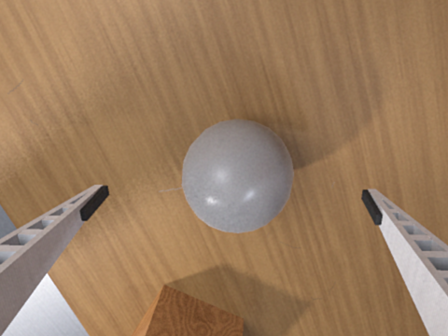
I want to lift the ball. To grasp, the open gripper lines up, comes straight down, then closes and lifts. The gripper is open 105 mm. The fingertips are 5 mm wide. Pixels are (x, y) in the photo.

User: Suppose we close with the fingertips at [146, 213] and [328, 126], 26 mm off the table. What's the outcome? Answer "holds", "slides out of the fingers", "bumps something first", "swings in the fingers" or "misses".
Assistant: holds
